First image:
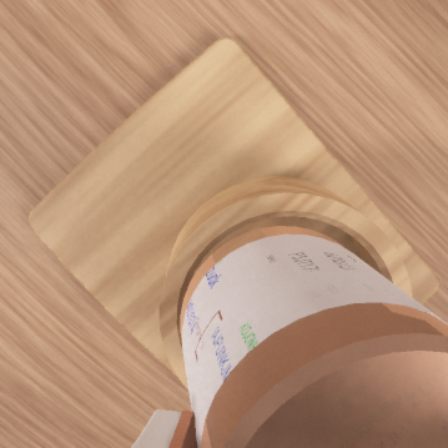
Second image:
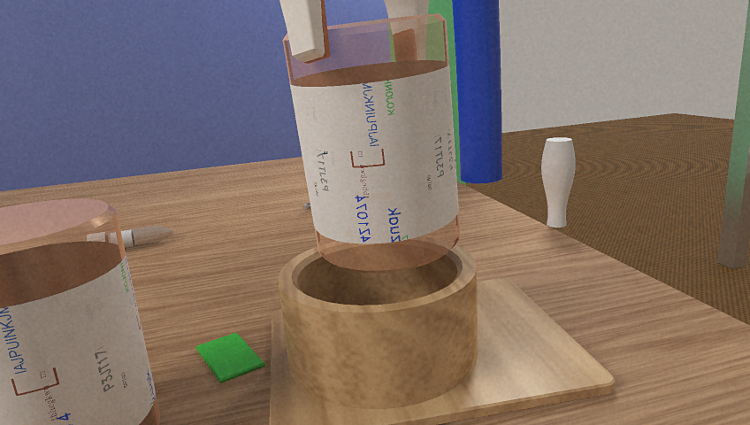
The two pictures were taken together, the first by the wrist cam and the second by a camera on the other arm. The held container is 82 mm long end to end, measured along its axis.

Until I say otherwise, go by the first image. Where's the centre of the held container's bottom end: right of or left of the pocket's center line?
Left
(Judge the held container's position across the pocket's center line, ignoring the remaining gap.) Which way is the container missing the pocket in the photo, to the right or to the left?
It's missing it to the left.
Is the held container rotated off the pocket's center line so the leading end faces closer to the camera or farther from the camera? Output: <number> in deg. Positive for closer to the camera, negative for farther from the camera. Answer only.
+2
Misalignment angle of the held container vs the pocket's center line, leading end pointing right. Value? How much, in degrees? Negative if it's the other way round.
-5
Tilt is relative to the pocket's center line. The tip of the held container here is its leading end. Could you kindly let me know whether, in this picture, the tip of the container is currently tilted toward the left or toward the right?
The tip is tilted toward the left.
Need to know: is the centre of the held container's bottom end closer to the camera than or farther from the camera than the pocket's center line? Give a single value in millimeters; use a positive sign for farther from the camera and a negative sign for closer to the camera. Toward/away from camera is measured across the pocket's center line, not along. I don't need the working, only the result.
-5
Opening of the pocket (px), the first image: [289, 320]
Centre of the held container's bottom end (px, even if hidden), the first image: [279, 320]
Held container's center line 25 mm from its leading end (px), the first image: [300, 356]
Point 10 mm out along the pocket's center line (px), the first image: [294, 333]
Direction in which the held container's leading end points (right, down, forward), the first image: [-0.33, -0.08, 0.94]
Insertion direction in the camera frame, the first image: [-0.24, -0.08, 0.97]
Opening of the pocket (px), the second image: [376, 266]
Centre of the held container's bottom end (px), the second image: [389, 241]
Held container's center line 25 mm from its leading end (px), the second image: [382, 181]
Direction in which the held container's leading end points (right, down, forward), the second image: [0.12, 0.93, 0.36]
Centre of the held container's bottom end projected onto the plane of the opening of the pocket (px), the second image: [390, 264]
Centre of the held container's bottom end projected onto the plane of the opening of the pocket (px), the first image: [275, 309]
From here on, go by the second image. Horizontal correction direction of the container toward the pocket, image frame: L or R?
L
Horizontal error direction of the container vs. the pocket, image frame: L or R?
R
